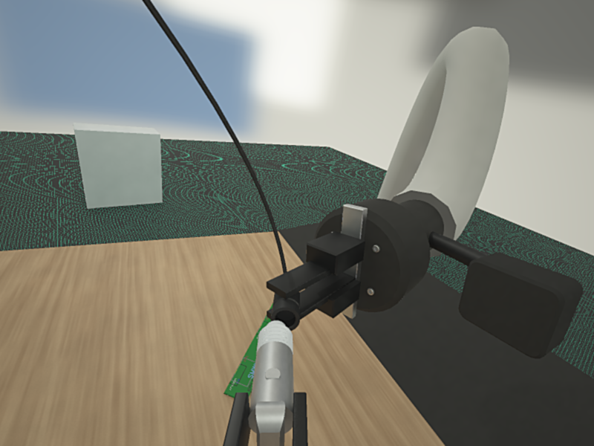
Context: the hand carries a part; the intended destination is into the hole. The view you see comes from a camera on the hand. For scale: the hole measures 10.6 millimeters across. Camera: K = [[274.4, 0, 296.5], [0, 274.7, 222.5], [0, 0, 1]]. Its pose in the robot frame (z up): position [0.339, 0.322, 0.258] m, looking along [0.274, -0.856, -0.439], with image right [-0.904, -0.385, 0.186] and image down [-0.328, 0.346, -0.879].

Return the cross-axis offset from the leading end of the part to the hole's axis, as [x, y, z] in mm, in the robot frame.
[-3.9, -1.6, 0.6]
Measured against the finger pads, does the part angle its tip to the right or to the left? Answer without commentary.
Left
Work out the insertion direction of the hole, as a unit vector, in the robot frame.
[0.36, -0.92, -0.13]
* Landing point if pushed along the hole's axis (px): [277, 319]
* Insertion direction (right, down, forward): [0.01, -0.32, 0.95]
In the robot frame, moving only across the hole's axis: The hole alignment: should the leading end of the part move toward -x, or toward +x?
-x
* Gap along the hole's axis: 7 mm
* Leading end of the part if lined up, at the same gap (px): [284, 329]
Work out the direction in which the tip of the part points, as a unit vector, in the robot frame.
[0.40, -0.91, -0.14]
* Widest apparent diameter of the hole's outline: 20 px
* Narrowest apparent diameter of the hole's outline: 17 px
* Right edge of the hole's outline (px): [295, 320]
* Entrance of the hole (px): [285, 319]
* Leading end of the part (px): [276, 328]
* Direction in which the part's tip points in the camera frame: [-0.04, -0.32, 0.95]
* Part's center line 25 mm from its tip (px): [273, 371]
